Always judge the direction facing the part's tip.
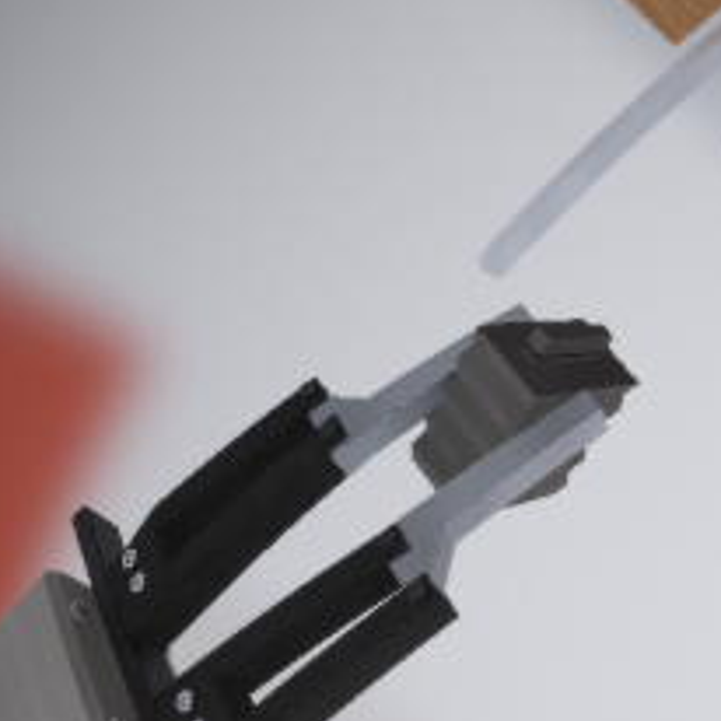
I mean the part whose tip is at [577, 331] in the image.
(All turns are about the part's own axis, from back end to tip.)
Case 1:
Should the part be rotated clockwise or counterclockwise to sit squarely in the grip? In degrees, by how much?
9 degrees clockwise
